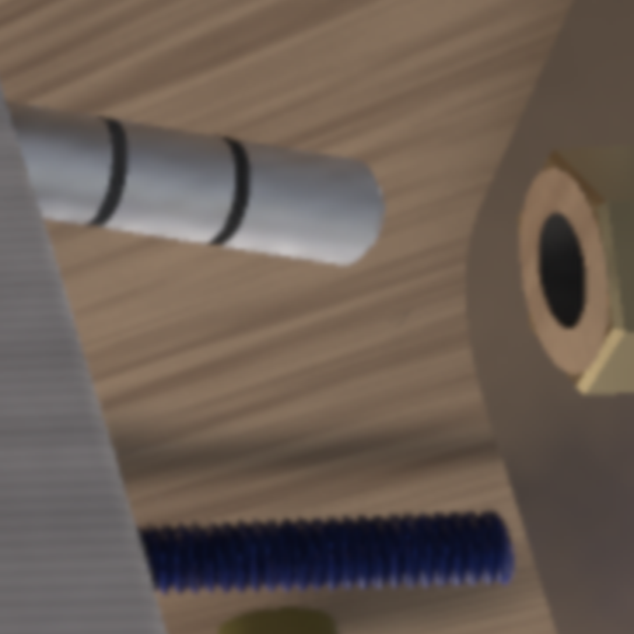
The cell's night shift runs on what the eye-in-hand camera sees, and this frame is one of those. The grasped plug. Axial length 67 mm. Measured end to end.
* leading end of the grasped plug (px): [363, 214]
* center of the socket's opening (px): [562, 270]
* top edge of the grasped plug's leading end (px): [365, 177]
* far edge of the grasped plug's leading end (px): [342, 213]
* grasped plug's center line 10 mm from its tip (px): [208, 189]
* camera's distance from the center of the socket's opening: 10.8 cm
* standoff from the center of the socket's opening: 11.2 mm
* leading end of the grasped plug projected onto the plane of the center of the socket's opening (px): [557, 205]
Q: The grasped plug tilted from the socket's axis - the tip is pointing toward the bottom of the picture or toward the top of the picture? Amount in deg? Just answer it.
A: 11° down
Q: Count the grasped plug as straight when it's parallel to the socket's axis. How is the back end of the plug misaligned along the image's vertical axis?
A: Tilted up
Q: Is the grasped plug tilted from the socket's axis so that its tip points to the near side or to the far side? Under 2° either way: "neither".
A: far side
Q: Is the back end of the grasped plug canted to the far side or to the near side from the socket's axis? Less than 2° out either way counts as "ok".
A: near side
